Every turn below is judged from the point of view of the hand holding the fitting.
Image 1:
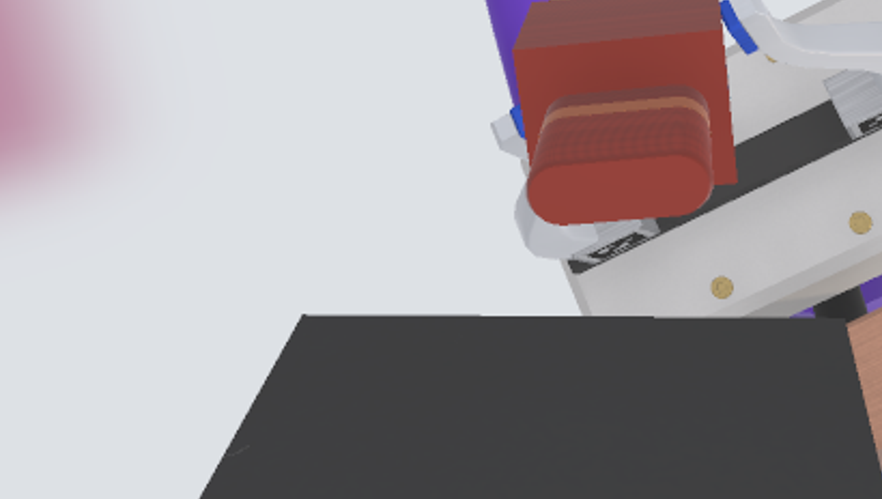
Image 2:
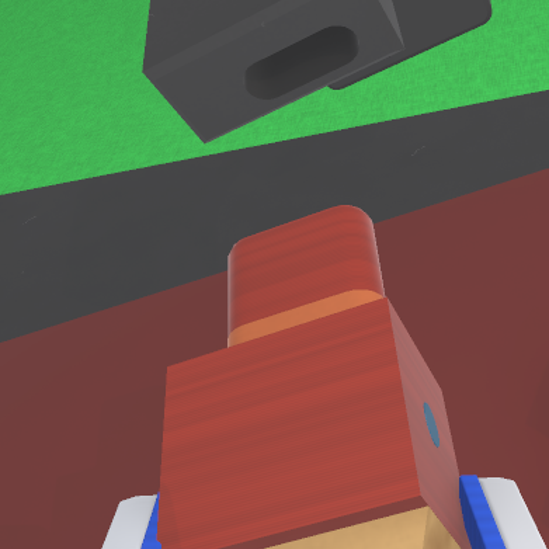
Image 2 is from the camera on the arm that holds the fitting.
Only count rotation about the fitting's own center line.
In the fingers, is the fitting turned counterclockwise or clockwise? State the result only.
Counterclockwise
